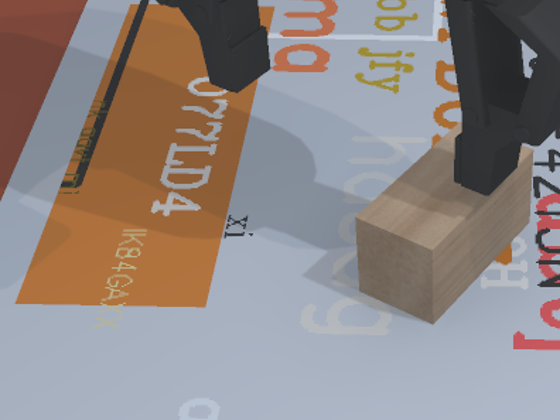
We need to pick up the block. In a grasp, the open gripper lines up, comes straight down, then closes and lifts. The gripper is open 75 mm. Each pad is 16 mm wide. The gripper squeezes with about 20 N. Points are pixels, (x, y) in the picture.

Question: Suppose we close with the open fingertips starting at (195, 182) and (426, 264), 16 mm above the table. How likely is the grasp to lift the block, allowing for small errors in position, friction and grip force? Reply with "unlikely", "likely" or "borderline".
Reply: unlikely
